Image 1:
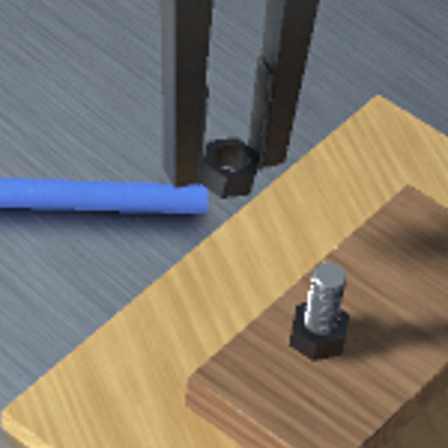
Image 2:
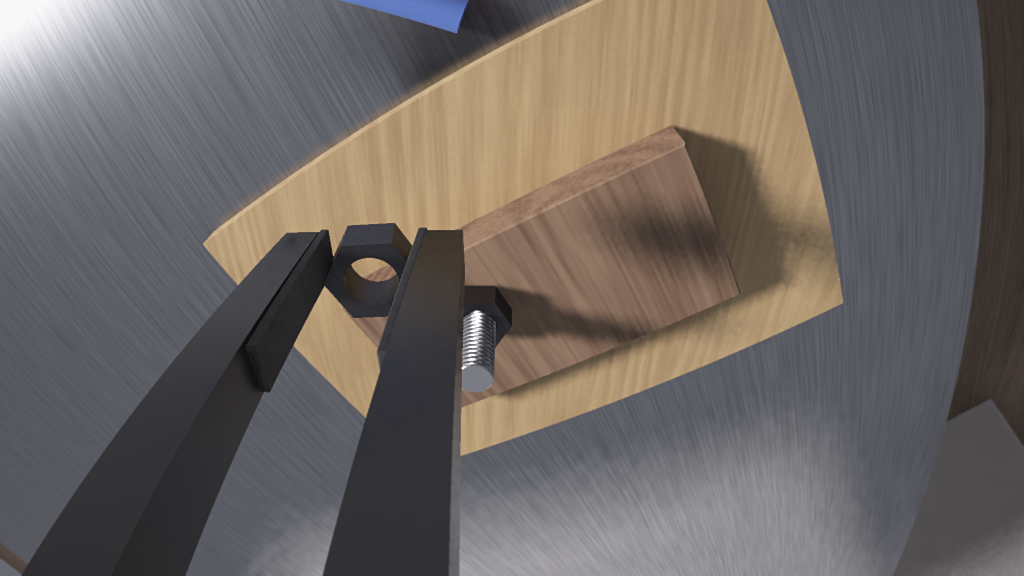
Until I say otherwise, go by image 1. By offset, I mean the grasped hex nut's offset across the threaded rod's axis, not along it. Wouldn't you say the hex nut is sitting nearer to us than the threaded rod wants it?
No

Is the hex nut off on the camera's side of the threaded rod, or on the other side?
the other side

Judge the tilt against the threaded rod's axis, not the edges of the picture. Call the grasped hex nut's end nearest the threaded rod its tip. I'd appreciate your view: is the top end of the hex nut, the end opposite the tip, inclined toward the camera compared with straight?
No

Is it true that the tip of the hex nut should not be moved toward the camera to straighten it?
Yes

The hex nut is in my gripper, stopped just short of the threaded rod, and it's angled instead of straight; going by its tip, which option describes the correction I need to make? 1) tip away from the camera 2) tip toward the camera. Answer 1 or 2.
1

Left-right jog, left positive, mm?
-27 mm

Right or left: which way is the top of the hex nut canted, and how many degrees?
Right, 5 degrees
